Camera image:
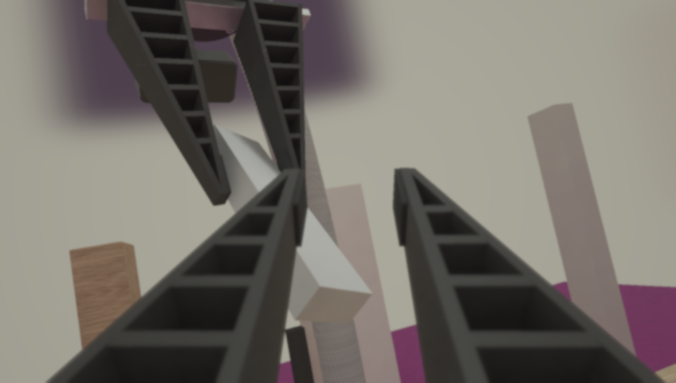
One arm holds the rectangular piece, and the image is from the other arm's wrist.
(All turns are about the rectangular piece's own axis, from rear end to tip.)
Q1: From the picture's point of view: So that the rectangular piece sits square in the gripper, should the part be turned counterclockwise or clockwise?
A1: counterclockwise

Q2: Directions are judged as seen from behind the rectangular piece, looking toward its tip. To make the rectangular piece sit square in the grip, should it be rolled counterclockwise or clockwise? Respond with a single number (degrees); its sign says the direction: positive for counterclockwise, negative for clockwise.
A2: -25

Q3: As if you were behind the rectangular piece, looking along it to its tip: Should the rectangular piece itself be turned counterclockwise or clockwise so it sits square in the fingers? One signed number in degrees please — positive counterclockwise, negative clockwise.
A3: -25

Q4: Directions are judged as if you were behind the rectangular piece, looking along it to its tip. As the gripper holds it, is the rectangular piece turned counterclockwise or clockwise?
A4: counterclockwise
